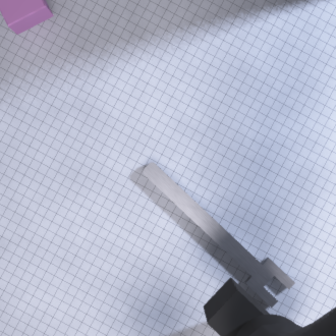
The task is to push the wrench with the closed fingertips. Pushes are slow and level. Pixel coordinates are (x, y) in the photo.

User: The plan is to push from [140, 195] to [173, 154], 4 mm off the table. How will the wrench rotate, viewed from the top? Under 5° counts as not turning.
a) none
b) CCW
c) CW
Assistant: c
